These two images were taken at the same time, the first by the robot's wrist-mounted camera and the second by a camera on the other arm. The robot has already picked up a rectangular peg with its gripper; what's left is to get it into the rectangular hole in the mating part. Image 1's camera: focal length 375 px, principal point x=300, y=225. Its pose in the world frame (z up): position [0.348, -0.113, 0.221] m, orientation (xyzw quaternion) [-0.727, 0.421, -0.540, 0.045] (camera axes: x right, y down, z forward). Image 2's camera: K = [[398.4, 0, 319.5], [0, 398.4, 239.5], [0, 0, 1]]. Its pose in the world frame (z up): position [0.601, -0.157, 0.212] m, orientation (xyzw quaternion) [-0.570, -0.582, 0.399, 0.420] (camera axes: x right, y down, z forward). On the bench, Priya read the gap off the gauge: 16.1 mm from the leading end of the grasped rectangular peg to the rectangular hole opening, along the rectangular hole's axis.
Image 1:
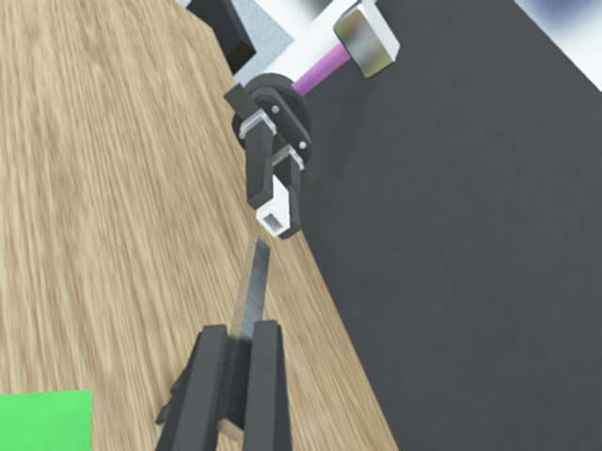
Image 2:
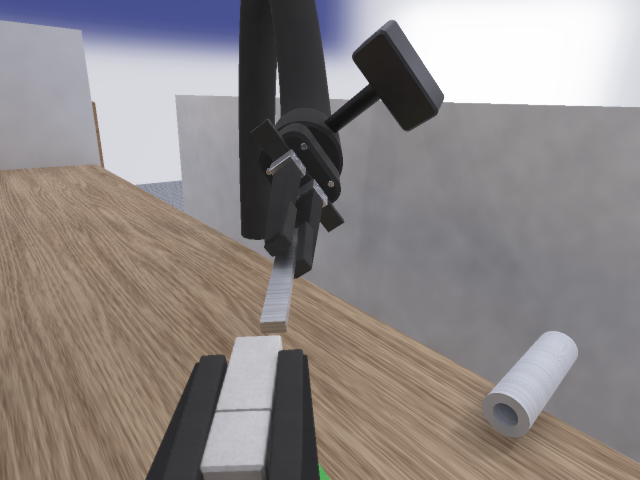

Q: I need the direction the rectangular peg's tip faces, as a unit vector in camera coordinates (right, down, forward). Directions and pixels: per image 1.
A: [-0.01, -0.51, 0.86]
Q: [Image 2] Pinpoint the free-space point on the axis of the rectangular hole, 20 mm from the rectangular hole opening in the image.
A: x=267, y=308
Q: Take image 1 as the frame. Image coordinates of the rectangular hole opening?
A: x=272, y=222
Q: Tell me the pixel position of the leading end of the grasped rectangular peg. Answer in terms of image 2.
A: x=273, y=327
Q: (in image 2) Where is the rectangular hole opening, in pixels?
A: x=260, y=347
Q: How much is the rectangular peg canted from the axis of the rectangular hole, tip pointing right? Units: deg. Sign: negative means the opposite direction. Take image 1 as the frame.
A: 2
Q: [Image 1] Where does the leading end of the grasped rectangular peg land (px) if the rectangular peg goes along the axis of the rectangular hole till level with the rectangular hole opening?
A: x=261, y=226
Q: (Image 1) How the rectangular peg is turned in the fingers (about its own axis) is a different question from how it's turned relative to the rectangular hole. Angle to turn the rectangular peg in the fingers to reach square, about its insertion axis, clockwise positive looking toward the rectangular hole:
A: +31°
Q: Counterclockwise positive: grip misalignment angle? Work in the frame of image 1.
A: +31°
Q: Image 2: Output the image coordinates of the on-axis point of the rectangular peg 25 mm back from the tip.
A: x=280, y=289
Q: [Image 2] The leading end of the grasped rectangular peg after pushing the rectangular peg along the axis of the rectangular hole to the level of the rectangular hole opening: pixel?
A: x=267, y=360
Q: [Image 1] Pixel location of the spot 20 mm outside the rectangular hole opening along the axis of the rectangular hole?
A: x=272, y=245
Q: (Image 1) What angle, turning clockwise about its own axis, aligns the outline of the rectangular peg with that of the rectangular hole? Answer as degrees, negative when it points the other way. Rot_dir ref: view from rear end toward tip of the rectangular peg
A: -1
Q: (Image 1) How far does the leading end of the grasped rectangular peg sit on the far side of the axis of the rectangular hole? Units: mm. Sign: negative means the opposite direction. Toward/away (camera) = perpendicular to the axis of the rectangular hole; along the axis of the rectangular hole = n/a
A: 2
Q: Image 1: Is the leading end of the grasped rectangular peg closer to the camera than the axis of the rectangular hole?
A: No
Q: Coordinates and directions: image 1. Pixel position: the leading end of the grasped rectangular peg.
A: x=259, y=244
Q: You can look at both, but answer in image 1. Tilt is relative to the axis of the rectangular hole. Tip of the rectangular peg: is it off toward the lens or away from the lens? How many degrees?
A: Toward the lens, 2°
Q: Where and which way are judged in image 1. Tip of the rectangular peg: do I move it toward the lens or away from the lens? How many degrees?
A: Away from the lens, 2°
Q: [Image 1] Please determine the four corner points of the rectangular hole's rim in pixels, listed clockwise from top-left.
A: x=262, y=218, x=271, y=212, x=283, y=226, x=274, y=232
